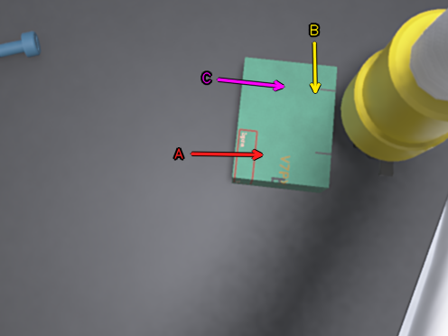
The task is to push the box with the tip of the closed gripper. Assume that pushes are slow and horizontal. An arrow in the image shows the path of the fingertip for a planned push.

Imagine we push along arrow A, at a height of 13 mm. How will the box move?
It slides, and turns counterclockwise by about 10° (seen from above).
